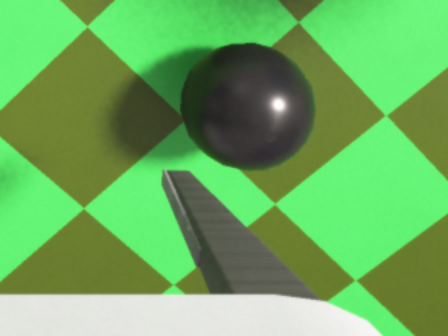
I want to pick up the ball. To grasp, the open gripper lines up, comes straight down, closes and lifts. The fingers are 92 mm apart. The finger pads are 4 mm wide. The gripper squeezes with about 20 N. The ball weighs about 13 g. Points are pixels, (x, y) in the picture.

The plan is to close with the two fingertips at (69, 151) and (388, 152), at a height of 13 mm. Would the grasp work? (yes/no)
no
